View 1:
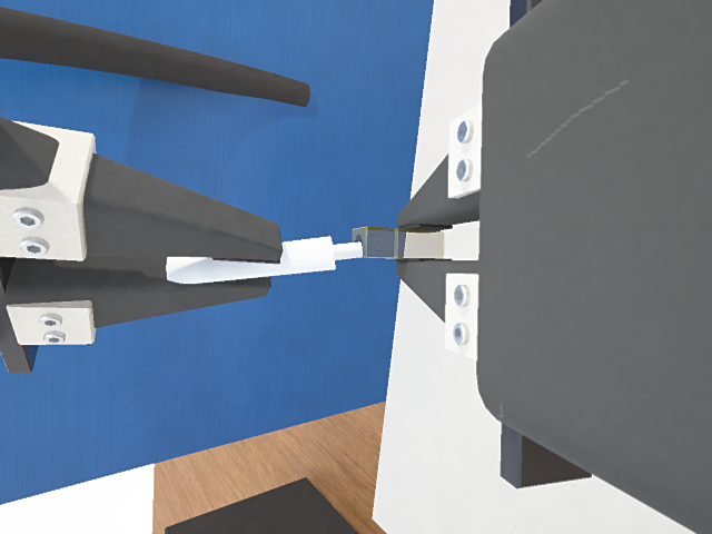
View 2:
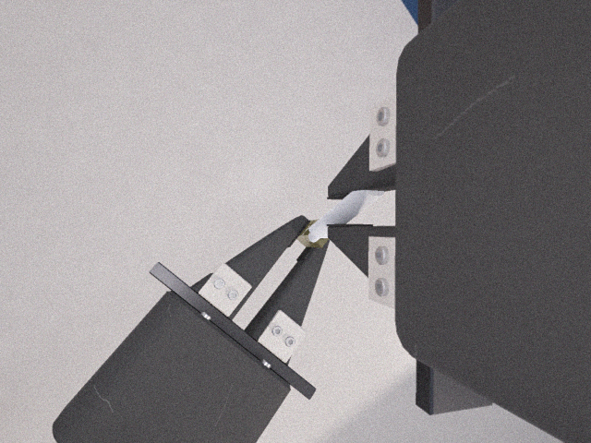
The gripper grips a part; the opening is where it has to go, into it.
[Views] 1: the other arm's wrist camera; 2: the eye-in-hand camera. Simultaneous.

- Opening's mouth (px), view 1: [358, 242]
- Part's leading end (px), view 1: [361, 249]
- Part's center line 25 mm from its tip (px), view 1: [275, 259]
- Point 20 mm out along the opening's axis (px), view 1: [295, 239]
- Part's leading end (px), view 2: [312, 237]
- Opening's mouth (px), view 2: [321, 233]
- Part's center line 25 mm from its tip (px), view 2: [335, 219]
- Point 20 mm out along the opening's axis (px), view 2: [337, 232]
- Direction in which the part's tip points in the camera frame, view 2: [-0.32, 0.34, 0.88]
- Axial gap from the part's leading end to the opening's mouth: 1.4 mm
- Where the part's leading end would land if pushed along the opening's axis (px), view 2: [311, 237]
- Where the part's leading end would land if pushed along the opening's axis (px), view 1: [365, 249]
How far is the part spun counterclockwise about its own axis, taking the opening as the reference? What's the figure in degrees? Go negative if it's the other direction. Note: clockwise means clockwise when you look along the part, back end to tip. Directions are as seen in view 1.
25
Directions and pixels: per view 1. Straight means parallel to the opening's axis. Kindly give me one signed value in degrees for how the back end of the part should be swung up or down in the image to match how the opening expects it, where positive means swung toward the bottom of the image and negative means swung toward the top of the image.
-9°
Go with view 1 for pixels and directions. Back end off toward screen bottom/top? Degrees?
Toward screen bottom, 9°
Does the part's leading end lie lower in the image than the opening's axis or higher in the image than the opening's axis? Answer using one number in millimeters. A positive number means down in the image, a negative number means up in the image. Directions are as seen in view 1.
2.1
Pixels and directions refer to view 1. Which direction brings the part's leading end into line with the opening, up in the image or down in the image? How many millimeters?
Up, 2.1 mm
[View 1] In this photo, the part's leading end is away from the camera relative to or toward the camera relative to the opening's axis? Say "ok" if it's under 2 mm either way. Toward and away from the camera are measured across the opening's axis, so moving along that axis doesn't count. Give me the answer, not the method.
Toward
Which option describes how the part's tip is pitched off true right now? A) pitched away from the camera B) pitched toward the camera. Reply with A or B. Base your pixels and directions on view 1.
B
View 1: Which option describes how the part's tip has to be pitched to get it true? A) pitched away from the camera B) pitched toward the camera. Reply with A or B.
A
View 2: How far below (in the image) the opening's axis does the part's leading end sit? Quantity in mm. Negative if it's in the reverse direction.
2.0
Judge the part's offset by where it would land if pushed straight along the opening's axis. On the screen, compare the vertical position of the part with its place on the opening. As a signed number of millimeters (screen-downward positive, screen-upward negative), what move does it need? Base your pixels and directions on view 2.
-2.0 mm
